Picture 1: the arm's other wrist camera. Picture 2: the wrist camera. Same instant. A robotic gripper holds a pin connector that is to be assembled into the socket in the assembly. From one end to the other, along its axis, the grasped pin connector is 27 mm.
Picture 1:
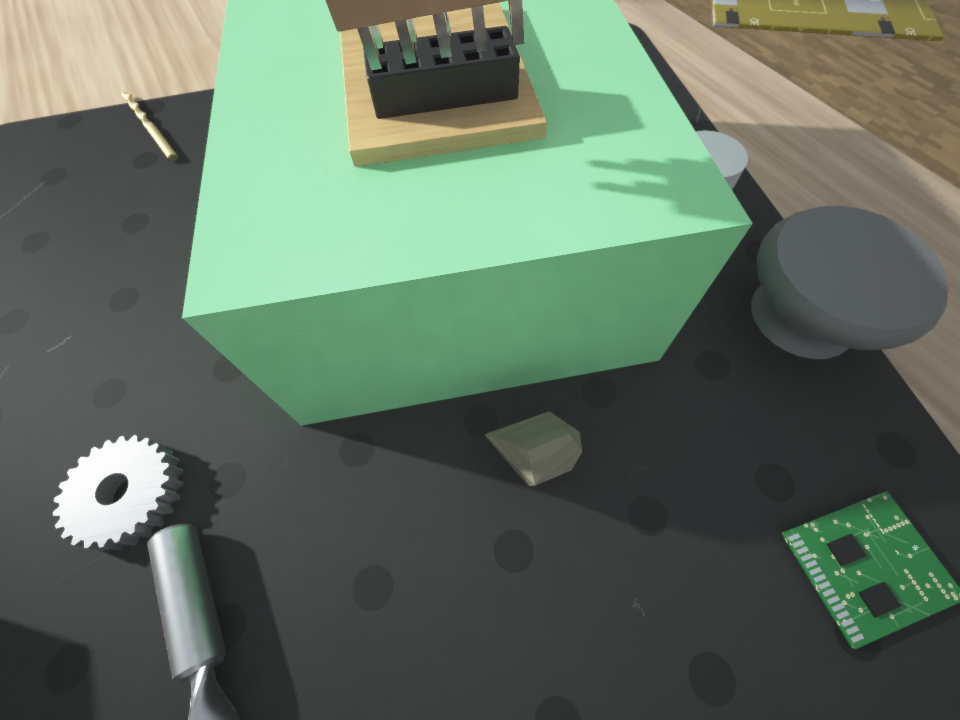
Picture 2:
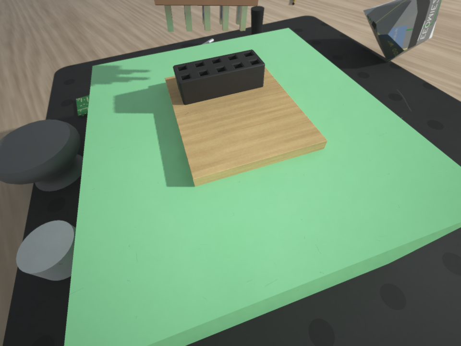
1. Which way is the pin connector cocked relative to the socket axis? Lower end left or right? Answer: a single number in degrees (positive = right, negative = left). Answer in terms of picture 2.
-6
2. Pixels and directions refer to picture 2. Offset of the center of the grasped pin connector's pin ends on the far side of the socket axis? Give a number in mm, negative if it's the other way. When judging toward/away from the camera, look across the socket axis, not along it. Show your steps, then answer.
Picture 2: lower end at (206, 26), socket at (218, 64)
Picture 1: lower end at (446, 43), socket at (440, 50)
Let g be the gap along the axis, d the offset away from picture 2's camera, and s the offset to the right in picture 2
s ≈ -3.7 mm
In picture 2 it looks 15.9 mm out along the axis: 0.89 g + 0.45 d + 0.01 s = 15.9
In picture 1 it looks 1.1 mm out along the axis: 0.88 g - 0.47 d + 0.06 s = 1.1
Solving: g = 9.9 mm, d = 15.8 mm
=> 15.8
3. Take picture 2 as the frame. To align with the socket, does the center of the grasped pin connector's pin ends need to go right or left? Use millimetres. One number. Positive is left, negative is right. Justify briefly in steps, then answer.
Lower end at (206, 26), socket at (218, 64)
Gap along the axis ≈ 9.9 mm
Pushed straight in, it lands at (209, 49)
Its miss has a component of 7.8 px left
Scale that way ≈ 2.11 px/mm
Offset = 7.8 / 2.11 = 3.7 mm
=> -3.7
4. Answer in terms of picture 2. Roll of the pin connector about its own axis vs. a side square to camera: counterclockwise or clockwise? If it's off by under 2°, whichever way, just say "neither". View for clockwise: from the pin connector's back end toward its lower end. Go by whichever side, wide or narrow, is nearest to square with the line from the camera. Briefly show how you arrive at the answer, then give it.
Across its lower end, its midline runs from (167, 27) to (242, 26)
Square to the camera, that would run from (168, 25) to (243, 28)
So it's rolled about 6° counterclockwise
=> counterclockwise
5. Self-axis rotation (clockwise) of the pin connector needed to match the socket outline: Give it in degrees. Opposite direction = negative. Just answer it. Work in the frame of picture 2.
-7
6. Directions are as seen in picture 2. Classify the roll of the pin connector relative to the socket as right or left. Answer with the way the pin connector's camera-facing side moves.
left
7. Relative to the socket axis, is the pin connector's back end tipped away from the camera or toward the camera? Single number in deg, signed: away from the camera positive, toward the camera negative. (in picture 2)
1
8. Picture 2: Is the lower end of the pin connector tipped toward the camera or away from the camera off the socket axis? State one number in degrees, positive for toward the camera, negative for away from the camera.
1
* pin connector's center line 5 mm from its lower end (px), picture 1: (441, 19)
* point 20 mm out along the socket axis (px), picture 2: (213, 12)
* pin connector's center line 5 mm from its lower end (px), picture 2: (206, 13)
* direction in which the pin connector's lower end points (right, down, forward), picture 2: [-0.06, 0.62, 0.78]
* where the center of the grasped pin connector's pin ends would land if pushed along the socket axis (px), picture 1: (449, 86)
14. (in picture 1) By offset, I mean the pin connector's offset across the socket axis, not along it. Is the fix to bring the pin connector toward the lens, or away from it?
Away from the lens, 16.0 mm.
